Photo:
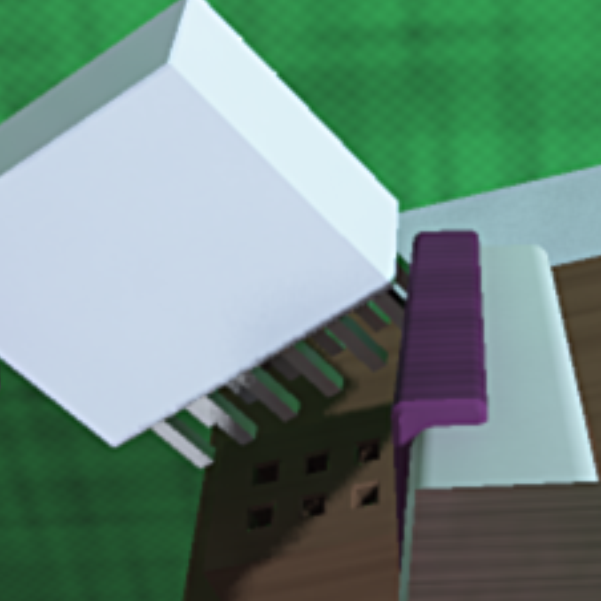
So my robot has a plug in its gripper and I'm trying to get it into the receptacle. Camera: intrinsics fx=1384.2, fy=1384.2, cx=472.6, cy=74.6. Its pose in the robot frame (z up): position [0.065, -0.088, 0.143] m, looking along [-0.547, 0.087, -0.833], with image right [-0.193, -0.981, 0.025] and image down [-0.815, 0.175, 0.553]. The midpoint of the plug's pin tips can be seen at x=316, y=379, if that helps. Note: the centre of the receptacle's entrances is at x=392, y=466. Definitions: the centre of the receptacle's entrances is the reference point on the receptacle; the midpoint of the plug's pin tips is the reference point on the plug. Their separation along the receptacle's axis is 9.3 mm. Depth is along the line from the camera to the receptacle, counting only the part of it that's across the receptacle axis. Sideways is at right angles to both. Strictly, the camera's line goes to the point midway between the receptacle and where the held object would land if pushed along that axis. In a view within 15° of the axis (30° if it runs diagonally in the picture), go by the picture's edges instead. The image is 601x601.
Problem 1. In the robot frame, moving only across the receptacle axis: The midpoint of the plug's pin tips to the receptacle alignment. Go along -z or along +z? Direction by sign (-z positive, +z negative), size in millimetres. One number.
-4
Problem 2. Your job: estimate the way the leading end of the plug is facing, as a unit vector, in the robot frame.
[-0.91, -0.42, 0.02]
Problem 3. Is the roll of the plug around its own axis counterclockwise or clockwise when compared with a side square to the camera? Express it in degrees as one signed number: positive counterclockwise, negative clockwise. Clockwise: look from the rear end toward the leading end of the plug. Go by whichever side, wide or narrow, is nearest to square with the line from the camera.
-35
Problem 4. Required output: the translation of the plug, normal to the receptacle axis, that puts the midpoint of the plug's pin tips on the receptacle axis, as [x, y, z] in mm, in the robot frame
[0.4, -4.5, 3.7]
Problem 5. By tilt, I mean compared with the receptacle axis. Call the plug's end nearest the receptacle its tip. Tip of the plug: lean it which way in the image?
Left
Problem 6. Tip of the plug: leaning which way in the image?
Right
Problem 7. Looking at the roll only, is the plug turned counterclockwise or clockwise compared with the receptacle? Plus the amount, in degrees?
0 degrees
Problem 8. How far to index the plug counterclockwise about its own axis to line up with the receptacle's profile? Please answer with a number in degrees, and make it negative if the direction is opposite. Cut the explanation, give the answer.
0
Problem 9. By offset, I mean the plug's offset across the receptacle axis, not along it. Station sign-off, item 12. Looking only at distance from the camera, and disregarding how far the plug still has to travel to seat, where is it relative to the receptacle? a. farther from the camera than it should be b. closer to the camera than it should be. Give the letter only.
a
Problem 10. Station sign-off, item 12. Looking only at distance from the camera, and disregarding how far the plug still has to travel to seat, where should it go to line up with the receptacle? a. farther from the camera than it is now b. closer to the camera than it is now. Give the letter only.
b
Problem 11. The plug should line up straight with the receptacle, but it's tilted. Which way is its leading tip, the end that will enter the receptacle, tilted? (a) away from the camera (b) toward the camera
b
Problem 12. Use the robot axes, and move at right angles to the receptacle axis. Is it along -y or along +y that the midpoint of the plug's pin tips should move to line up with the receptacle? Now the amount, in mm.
-y, 4 mm
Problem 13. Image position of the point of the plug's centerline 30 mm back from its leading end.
x=82, y=167
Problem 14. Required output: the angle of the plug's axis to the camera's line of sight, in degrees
59 degrees
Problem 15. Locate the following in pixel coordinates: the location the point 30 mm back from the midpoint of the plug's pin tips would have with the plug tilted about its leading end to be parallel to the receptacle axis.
x=191, y=124
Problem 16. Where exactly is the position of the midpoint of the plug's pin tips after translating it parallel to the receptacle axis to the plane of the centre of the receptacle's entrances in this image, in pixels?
x=348, y=445
